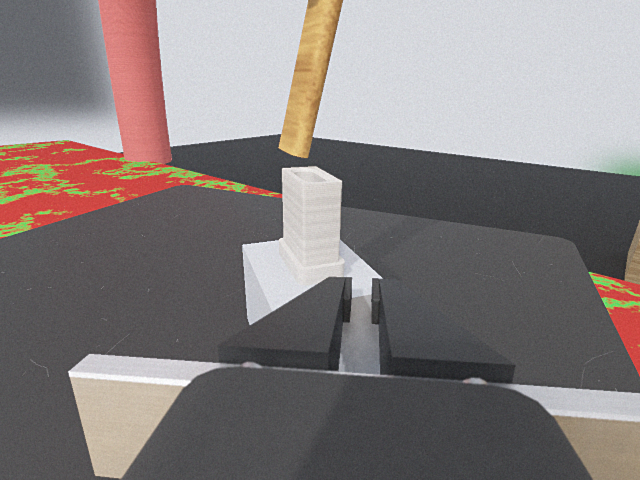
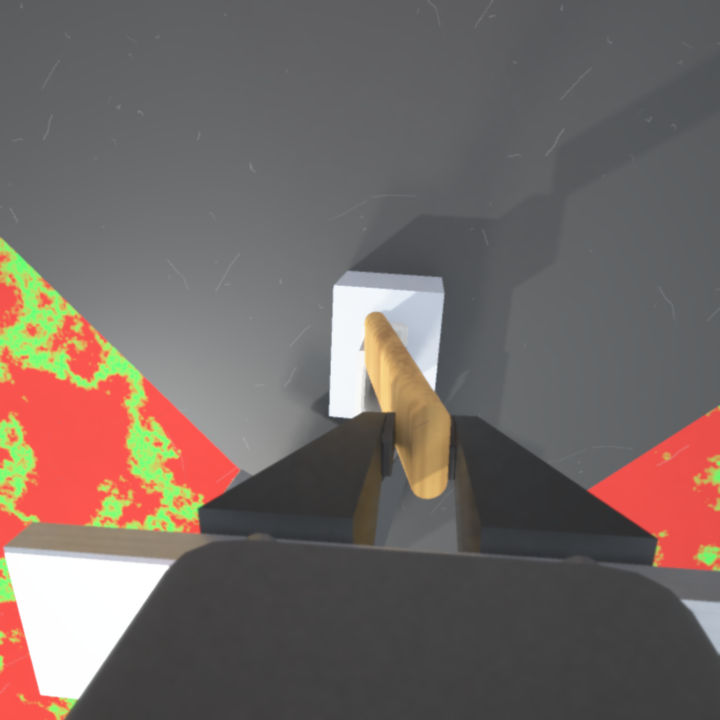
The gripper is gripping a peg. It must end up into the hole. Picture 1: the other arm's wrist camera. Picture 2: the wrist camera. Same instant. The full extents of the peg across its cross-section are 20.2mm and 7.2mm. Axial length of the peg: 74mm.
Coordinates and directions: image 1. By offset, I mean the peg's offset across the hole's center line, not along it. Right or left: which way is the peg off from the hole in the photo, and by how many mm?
Left, 6 mm
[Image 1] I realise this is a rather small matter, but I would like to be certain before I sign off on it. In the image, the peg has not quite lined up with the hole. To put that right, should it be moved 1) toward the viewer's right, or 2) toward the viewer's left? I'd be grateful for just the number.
1
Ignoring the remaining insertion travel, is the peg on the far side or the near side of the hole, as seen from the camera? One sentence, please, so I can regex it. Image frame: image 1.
It is on the far side.
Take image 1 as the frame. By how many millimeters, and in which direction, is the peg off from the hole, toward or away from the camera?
17 mm away from the camera
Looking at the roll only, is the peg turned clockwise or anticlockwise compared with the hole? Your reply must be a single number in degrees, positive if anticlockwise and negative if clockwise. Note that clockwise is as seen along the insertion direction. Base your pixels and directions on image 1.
3
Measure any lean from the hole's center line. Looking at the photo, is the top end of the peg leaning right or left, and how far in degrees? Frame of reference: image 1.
Right, 13°
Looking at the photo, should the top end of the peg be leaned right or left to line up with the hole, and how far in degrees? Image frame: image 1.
Left, 13°
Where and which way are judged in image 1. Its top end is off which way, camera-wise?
Away from the camera.
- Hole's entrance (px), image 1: (309, 174)
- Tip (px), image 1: (292, 152)
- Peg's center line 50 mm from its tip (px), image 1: (322, 11)
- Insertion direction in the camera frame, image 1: [-0.01, 0.93, 0.38]
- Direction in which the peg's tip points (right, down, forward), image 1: [-0.23, 0.93, 0.29]
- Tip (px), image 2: (375, 341)
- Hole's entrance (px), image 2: (375, 389)
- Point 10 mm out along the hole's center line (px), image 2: (373, 400)
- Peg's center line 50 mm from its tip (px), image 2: (405, 403)
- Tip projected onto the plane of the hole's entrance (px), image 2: (376, 337)
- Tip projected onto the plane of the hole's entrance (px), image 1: (292, 165)
